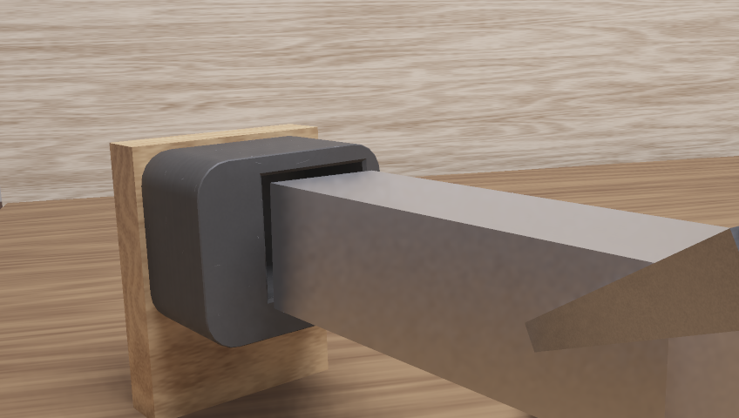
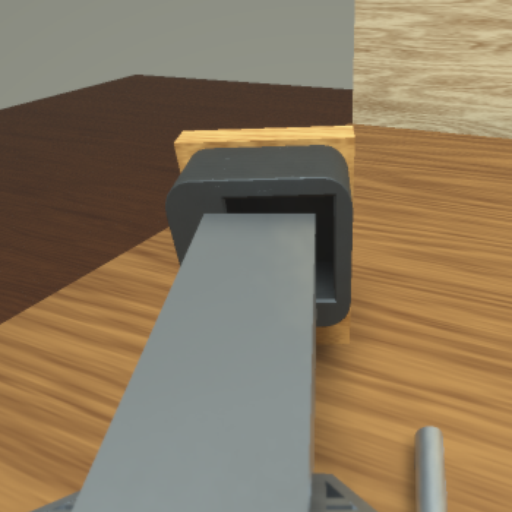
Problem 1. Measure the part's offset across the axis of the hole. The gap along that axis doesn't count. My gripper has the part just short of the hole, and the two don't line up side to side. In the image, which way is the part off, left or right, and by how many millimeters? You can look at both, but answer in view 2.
Left, 6 mm
